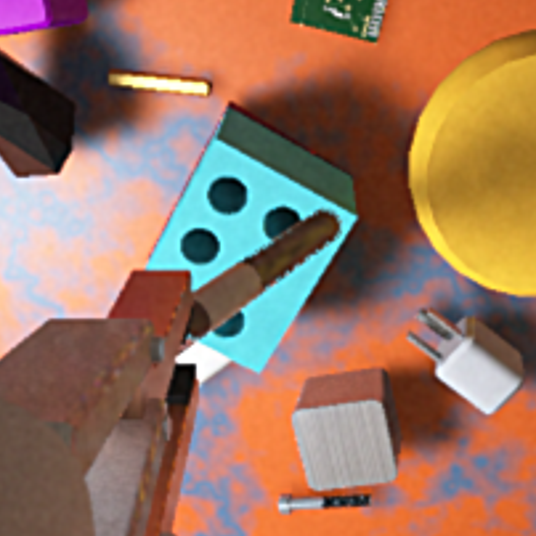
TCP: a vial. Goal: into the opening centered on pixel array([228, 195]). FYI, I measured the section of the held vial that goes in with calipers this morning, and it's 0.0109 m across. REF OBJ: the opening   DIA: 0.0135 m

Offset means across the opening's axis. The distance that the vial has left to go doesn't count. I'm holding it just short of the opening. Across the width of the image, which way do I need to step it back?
To the left.

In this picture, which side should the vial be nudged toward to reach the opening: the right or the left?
It should be nudged toward the left.

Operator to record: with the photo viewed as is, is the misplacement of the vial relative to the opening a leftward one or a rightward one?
Rightward

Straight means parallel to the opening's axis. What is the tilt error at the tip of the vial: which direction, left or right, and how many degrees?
Right, 27°

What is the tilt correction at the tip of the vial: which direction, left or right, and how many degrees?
Left, 27°

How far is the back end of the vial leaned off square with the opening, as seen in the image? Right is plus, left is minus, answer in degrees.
-27°

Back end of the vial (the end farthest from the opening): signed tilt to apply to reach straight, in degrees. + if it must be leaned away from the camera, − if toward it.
-5°
